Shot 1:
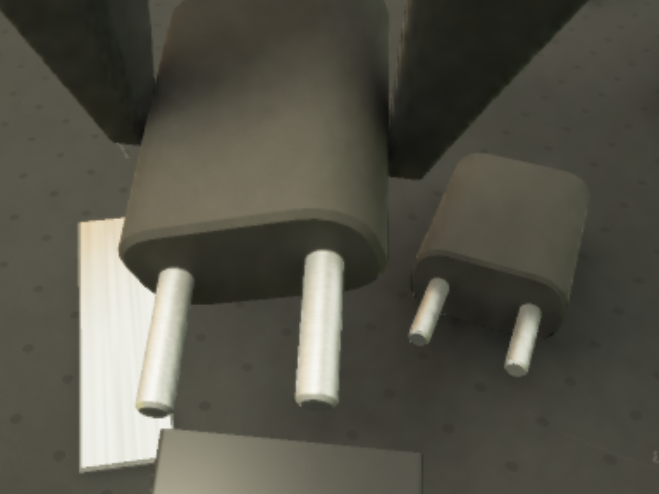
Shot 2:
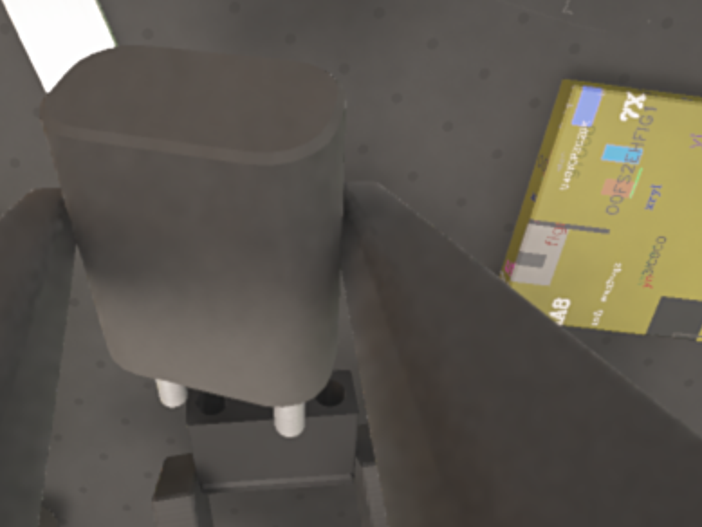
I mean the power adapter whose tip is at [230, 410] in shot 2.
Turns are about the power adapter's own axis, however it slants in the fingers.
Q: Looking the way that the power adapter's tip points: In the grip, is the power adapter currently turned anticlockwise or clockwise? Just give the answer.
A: Clockwise
